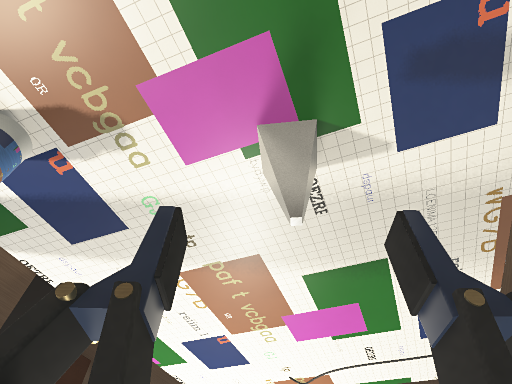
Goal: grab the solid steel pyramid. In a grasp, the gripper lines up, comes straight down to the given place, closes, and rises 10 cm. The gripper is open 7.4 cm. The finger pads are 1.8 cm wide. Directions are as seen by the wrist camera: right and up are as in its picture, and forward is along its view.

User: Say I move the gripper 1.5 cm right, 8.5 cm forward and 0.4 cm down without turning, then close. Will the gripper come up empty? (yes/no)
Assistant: no

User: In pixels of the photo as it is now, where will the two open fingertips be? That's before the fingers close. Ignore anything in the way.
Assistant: (239, 217) and (357, 219)

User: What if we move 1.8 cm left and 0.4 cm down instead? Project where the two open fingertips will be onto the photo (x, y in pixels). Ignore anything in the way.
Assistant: (135, 236) and (339, 239)

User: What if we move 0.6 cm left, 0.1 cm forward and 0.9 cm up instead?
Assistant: (170, 200) and (373, 204)
